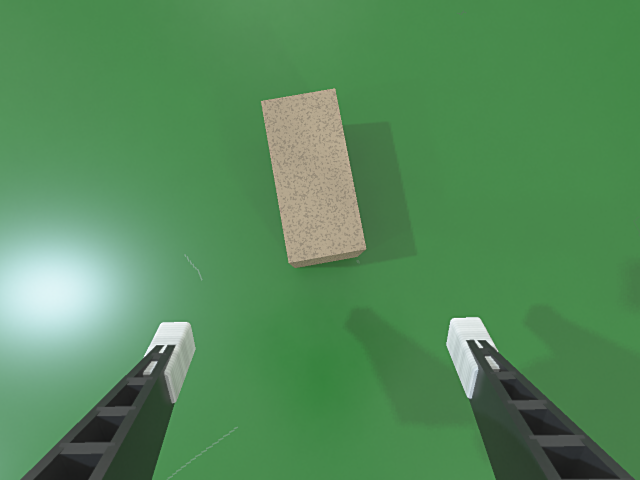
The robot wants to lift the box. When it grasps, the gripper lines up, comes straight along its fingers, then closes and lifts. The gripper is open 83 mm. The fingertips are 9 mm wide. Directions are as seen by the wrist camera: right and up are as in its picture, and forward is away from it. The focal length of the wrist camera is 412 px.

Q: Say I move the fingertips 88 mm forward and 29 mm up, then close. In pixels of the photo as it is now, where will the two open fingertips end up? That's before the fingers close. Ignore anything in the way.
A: (243, 245) and (397, 242)

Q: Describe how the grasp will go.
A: It's held firmly, and lifts cleanly.

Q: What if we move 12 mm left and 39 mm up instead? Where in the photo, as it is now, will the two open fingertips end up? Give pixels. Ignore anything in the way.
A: (156, 215) and (410, 211)

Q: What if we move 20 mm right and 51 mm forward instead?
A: (272, 310) and (456, 307)
